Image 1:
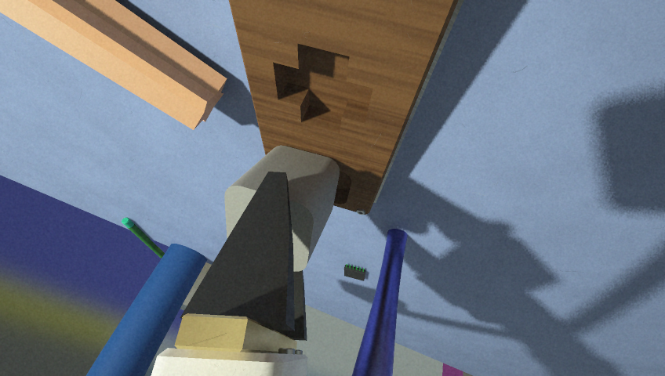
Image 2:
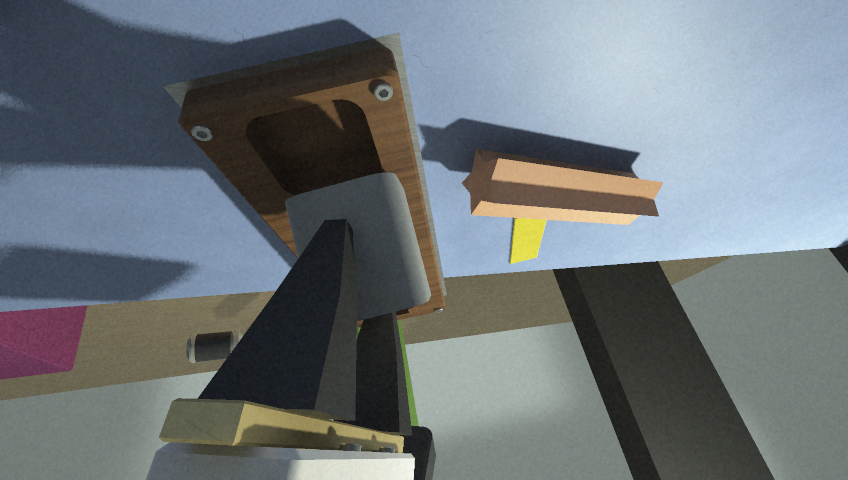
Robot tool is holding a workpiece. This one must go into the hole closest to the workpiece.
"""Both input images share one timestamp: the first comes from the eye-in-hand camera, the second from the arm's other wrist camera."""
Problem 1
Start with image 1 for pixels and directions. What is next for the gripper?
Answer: Tilt the workpiece's tail end 7.0° right and 27.0° farther from the camera, pivoting on its leading end. Twist it 2.4° clockwise, as seen from its tail end. Move the workpiece 8.1 mm right and 11.5 mm farther from the camera. Then guide it straight in.
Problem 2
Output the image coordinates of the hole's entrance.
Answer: [318, 183]
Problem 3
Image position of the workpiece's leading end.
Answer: [302, 183]
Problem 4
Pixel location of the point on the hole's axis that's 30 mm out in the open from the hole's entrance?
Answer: [300, 229]
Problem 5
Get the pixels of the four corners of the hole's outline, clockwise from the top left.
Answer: [285, 155], [353, 174], [345, 206], [289, 189]
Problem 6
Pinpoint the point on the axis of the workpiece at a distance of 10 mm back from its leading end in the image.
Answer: [295, 192]
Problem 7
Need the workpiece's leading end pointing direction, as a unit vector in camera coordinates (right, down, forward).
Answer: [0.25, -0.50, 0.83]
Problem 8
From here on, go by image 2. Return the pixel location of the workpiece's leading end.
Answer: [350, 195]
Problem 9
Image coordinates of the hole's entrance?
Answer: [320, 153]
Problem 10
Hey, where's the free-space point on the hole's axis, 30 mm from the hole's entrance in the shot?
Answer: [323, 225]
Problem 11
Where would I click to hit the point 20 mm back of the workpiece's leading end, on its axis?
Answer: [363, 250]
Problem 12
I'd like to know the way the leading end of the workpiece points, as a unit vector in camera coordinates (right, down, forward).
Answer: [-0.25, -0.97, 0.06]
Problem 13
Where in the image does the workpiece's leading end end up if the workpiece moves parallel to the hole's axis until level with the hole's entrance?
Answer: [348, 175]
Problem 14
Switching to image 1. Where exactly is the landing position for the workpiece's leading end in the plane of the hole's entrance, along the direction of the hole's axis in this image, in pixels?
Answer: [308, 168]
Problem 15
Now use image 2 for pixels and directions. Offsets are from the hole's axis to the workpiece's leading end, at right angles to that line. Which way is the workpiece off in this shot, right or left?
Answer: It's off to the right.
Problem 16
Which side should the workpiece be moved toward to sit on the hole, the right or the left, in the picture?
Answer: left
